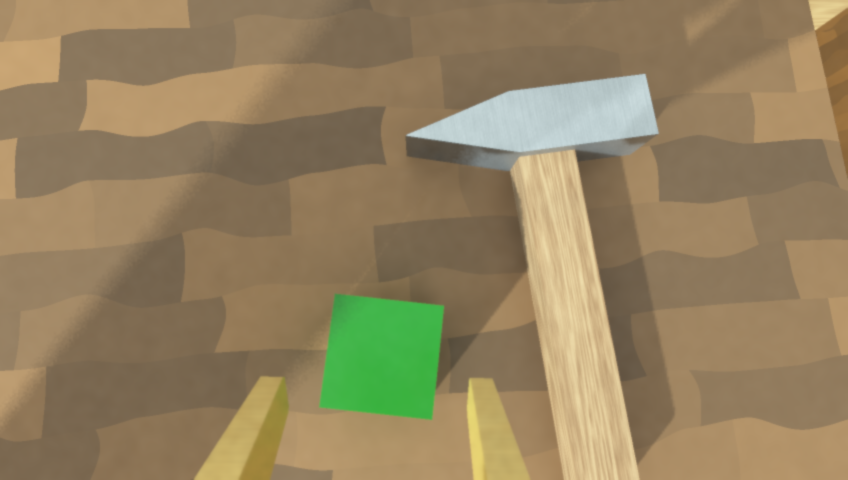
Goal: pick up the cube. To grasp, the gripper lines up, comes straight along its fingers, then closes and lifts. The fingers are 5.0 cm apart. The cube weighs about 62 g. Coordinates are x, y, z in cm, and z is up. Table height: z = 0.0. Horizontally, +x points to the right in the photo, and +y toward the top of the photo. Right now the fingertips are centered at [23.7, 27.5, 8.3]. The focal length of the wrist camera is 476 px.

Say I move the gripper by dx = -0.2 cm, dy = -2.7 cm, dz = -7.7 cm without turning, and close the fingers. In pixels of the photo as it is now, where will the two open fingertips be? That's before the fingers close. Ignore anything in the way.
[326, 426] and [444, 427]

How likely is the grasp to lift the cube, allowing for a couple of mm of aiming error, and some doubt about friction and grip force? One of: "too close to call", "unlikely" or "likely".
unlikely

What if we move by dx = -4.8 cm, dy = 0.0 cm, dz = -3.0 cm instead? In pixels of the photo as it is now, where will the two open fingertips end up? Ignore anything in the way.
[167, 377] and [317, 378]

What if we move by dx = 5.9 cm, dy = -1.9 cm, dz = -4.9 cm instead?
[479, 423] and [613, 424]
